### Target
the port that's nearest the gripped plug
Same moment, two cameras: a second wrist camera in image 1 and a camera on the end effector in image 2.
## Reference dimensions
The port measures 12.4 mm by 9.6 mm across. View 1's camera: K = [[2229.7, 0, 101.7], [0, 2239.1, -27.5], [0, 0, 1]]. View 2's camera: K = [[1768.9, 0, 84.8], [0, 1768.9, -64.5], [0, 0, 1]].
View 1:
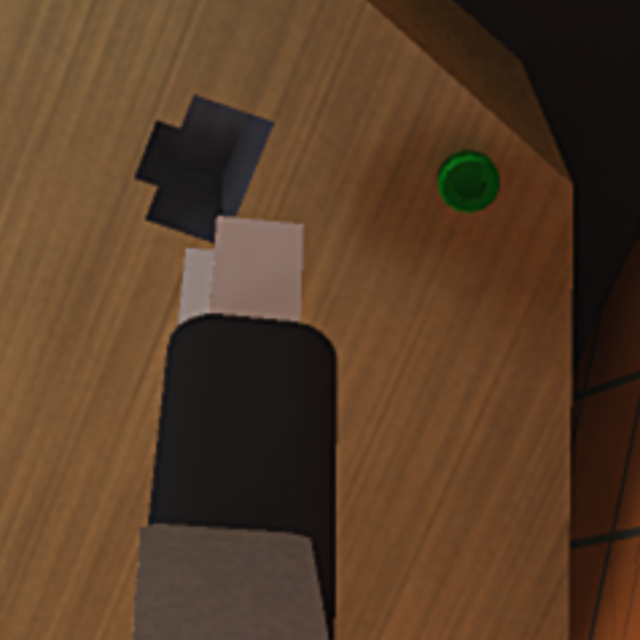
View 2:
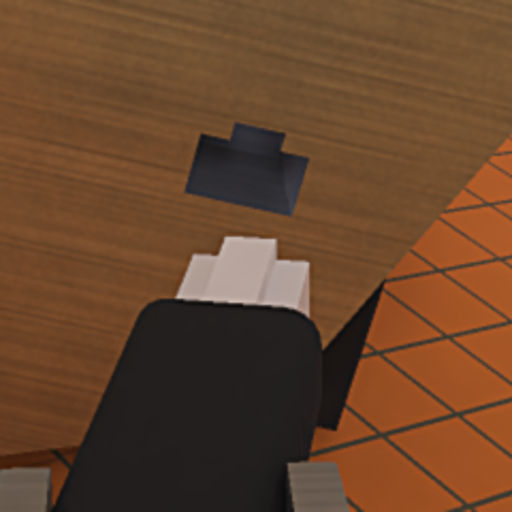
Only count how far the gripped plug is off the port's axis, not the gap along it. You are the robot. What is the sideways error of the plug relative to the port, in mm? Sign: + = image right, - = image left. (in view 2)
-1.4 mm

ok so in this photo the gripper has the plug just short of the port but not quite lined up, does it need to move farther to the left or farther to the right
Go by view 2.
farther to the right

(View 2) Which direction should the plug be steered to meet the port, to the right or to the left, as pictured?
It should be steered to the right.

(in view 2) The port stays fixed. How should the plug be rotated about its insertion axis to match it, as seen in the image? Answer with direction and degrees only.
clockwise 15.9 degrees

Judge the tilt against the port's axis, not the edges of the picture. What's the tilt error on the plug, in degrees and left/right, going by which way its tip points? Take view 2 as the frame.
12.1° right

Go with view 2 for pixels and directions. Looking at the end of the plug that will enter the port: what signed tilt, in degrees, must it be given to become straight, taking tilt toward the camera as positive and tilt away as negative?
4.5°

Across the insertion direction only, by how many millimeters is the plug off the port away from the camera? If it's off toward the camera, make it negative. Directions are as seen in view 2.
+3.3 mm
